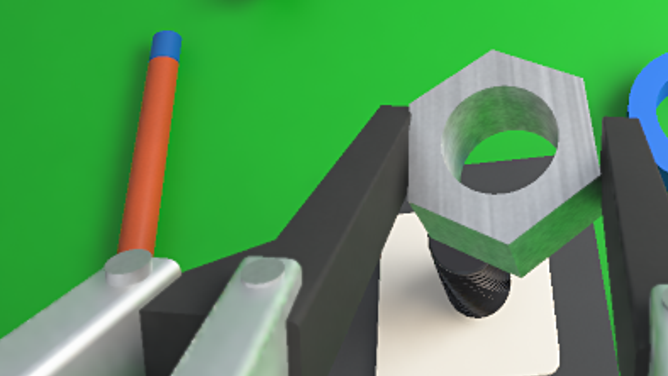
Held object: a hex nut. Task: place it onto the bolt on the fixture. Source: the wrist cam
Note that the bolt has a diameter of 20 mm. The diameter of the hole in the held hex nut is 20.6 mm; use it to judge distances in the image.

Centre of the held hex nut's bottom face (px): [512, 178]
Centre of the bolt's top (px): [465, 234]
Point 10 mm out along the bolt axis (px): [460, 219]
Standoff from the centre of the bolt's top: 50.5 mm
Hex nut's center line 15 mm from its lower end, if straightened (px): [508, 141]
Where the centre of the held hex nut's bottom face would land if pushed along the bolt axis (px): [523, 266]
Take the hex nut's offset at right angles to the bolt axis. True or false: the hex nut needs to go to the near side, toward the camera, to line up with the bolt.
False
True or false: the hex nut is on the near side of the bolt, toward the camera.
True
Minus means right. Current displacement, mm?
-12.7 mm
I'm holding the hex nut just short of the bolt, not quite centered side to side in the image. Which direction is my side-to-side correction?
Leftward.
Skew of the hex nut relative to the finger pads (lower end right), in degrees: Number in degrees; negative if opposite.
6
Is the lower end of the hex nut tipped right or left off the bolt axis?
Right
